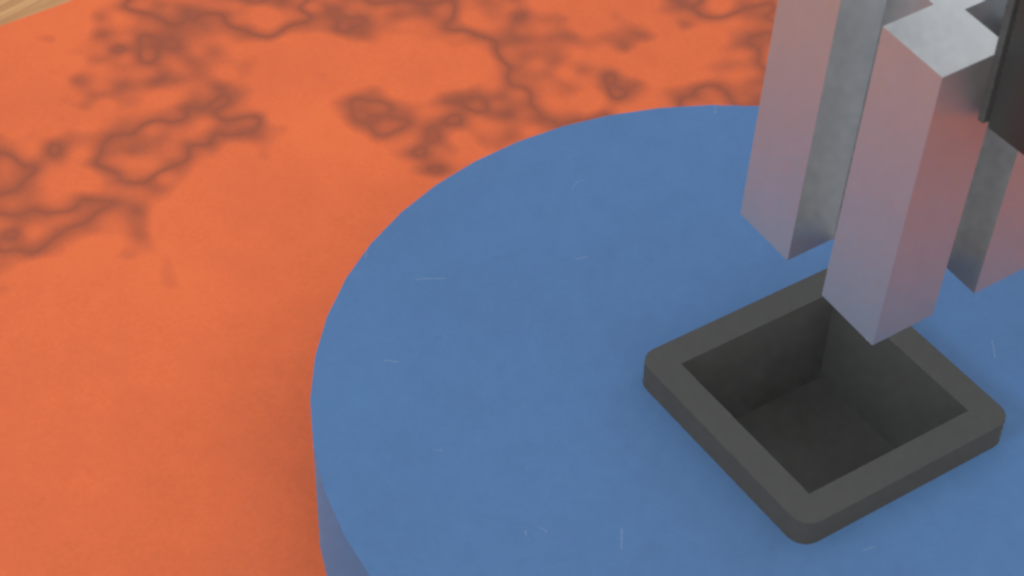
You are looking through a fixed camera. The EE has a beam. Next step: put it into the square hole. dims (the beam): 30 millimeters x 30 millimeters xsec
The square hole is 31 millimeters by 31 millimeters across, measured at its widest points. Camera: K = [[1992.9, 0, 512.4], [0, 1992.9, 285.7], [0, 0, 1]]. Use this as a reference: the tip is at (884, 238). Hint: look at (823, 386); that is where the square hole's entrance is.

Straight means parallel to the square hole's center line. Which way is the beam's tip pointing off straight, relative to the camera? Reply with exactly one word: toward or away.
away

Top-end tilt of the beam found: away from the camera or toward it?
The top end is tilted 3° toward the camera.

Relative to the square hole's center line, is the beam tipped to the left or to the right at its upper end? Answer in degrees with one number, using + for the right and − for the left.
2

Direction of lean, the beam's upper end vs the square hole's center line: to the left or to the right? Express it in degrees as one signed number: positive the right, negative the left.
2

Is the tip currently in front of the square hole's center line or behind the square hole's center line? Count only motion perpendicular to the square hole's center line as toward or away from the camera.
behind

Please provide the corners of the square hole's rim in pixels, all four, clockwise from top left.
(680, 363), (835, 290), (968, 410), (809, 493)

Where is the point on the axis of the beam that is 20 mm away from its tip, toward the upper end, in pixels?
(910, 138)

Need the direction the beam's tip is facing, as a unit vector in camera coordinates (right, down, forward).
[-0.04, 0.68, 0.73]

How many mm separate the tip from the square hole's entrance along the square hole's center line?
25.7 mm

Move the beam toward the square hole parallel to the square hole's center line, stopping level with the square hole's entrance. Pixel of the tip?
(859, 362)
